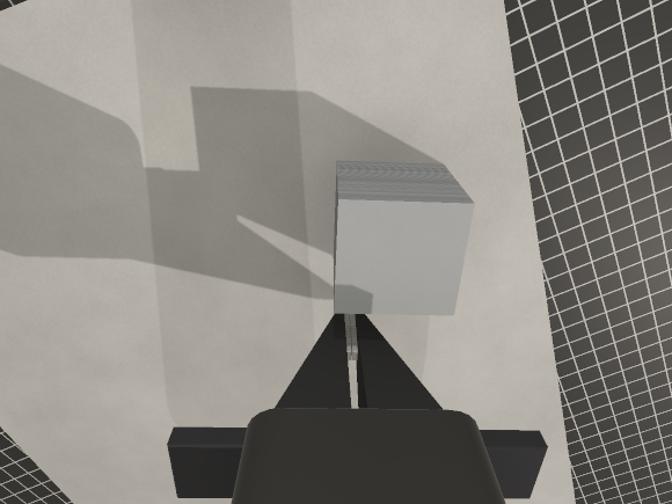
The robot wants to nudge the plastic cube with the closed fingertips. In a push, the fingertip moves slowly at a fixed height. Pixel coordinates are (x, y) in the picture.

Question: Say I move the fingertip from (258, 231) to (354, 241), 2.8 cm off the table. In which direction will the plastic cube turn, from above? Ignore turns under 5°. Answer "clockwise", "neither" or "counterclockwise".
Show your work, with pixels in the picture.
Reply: In the picture, it goes mostly right.
The center of mass is at (392, 234). Projected to the push's height, it's at (395, 246).
The push's line passes through the center of mass.
Pushing right, through the center of mass, slides it with almost no turn.
Answer: neither
